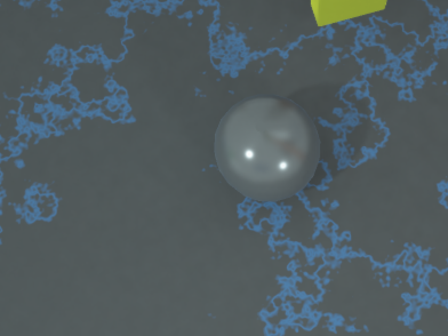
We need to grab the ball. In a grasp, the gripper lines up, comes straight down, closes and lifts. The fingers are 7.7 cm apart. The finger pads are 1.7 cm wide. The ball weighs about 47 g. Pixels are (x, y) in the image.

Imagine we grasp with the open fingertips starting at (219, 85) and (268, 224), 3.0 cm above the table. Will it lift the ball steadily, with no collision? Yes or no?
Yes
